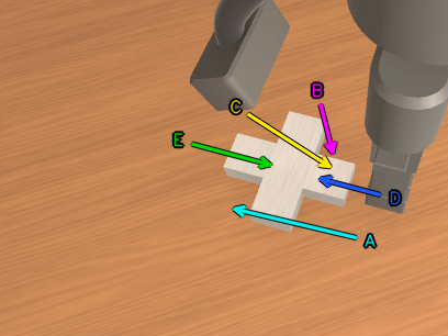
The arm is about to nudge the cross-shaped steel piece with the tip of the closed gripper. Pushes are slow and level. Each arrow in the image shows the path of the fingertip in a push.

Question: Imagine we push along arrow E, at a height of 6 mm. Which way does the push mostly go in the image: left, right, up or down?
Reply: right

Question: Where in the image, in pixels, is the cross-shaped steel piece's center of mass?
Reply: (290, 169)

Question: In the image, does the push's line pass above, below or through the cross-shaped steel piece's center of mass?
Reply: Through it

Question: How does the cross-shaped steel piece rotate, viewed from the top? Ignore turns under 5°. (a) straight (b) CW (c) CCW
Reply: a
